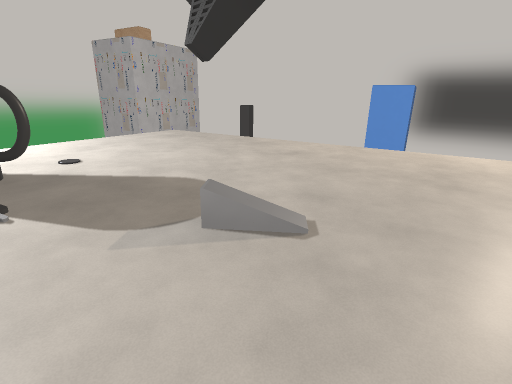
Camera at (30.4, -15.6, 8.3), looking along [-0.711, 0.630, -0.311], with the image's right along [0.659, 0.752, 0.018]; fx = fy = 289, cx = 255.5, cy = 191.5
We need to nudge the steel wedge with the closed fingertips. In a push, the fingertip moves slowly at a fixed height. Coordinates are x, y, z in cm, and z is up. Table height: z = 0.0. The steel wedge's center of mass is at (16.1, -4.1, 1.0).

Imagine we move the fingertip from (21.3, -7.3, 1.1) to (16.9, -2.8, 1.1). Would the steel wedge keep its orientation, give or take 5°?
No.
